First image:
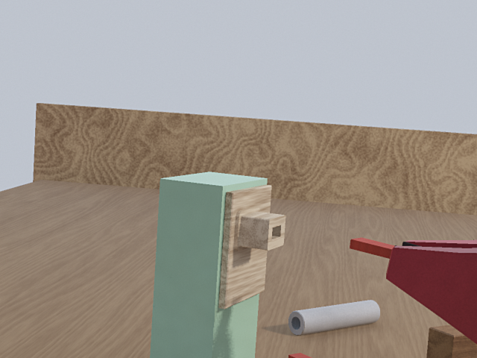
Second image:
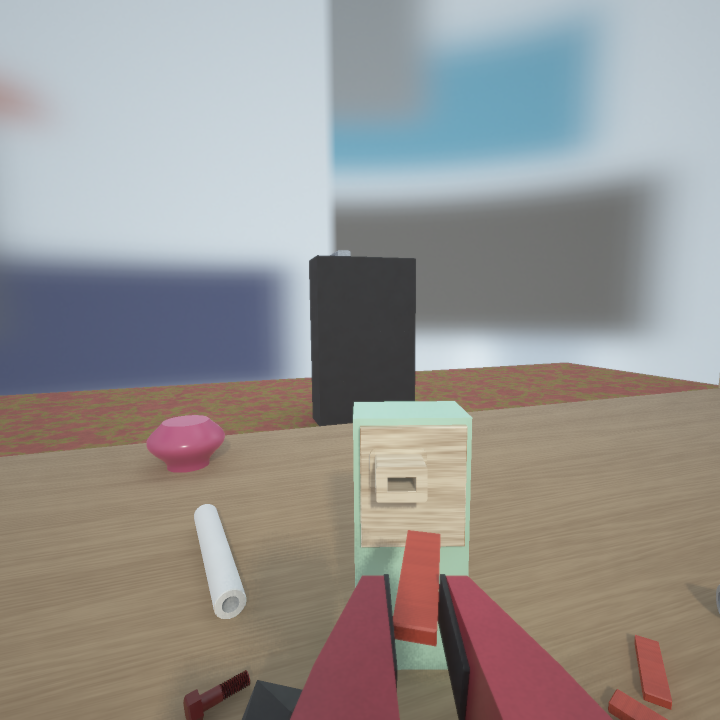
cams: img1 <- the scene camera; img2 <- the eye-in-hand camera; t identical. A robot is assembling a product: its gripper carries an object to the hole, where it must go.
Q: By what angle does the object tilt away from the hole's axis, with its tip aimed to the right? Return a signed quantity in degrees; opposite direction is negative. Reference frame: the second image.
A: 13
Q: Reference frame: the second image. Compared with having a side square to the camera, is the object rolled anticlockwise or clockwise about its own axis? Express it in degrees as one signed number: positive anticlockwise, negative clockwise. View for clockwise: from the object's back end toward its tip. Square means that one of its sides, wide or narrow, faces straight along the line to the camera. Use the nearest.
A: 4
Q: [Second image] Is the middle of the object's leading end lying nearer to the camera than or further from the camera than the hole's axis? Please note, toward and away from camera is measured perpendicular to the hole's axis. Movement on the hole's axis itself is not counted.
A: Further
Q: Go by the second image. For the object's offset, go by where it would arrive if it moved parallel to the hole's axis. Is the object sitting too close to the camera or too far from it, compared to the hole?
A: Too far
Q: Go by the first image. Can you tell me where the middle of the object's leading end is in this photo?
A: (354, 242)
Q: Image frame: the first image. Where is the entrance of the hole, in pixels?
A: (276, 232)
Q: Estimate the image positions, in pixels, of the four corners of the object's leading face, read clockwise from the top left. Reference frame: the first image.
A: (350, 239), (360, 238), (359, 245), (349, 247)
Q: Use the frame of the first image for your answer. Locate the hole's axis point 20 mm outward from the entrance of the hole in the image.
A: (319, 238)
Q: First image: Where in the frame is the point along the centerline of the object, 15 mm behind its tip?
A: (386, 250)
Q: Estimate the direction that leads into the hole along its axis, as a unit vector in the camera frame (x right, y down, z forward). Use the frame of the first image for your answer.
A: [-0.91, -0.10, 0.41]
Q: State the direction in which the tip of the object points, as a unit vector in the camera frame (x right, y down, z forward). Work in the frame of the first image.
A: [-0.79, -0.18, 0.59]
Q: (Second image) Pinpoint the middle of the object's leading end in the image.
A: (424, 537)
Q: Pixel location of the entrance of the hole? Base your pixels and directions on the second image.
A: (401, 484)
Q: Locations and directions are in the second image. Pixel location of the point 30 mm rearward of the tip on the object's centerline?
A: (415, 622)
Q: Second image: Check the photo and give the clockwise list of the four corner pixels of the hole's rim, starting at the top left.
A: (387, 477), (415, 477), (415, 491), (387, 491)
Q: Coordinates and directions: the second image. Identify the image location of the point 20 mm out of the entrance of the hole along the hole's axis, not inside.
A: (408, 511)
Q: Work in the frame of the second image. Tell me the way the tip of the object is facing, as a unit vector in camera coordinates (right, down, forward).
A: [0.21, -0.18, 0.96]
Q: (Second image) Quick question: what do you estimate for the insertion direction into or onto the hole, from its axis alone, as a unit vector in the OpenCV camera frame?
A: [0.00, -0.12, 0.99]
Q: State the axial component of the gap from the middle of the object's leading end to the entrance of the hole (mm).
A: 34.8 mm
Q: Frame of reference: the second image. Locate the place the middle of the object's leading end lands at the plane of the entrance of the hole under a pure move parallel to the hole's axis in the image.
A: (409, 485)
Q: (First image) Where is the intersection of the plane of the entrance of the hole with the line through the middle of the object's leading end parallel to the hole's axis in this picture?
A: (279, 232)
